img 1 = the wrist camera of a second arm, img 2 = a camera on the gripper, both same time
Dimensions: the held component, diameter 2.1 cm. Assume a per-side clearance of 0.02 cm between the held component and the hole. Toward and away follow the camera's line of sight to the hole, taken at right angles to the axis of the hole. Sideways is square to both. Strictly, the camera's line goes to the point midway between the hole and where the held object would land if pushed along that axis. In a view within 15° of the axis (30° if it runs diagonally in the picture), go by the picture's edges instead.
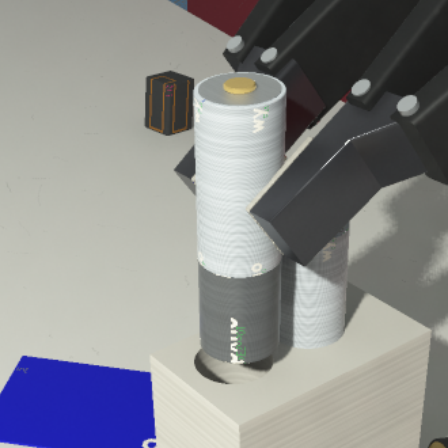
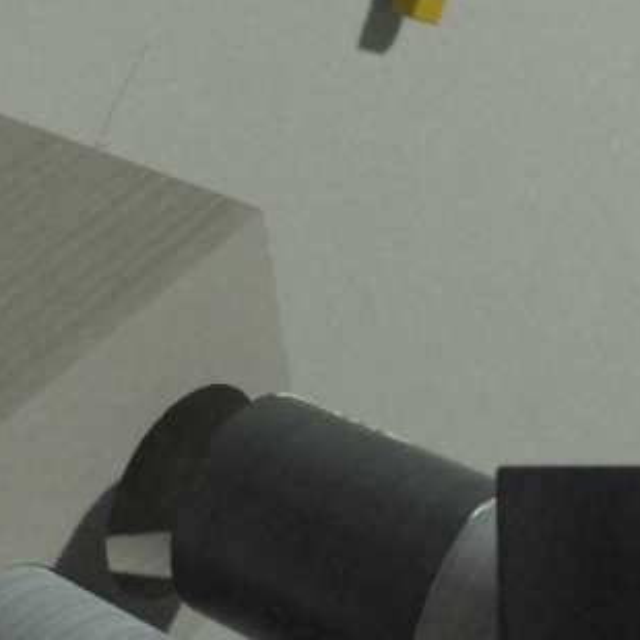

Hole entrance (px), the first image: (233, 360)
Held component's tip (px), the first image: (239, 341)
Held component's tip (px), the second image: (245, 501)
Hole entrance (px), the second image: (187, 491)
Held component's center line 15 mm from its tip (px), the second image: (375, 560)
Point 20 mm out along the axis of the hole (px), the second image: (353, 572)
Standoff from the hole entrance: 8 mm
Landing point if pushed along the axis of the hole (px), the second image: (182, 471)
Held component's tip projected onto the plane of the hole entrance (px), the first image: (239, 365)

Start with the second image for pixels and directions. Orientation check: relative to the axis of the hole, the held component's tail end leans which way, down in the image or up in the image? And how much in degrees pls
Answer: 0.8° up

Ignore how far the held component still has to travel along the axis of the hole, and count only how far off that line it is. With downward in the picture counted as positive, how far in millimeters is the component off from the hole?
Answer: -2 mm

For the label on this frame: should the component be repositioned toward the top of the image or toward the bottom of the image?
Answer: Bottom

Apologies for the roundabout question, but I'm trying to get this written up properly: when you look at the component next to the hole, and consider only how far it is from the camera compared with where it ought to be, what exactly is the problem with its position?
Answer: It's too close to the camera

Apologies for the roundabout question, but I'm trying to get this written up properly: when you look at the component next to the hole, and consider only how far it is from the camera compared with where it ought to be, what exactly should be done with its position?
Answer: Move it farther from the camera

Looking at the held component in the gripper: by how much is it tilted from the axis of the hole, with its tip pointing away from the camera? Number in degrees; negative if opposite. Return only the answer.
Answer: +1.0

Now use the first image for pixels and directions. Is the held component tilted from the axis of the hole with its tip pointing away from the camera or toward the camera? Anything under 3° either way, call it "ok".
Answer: ok
